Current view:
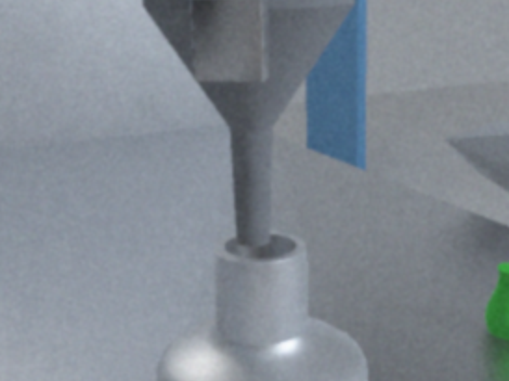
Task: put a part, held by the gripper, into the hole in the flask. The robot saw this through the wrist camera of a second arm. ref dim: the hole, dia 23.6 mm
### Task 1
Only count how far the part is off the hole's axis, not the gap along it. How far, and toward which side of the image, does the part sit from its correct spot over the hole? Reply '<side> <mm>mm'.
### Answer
left 2.2mm
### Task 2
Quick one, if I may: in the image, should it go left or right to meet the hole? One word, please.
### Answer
right
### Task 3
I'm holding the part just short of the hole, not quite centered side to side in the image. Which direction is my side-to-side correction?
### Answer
Rightward.
